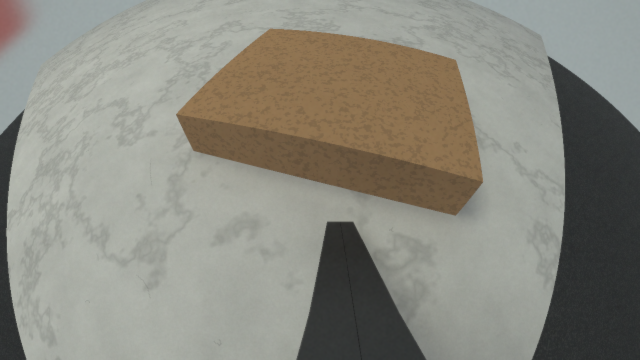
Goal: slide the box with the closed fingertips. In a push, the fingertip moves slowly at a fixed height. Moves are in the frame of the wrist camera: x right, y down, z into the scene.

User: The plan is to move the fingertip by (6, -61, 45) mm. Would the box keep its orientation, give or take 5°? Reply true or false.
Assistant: true
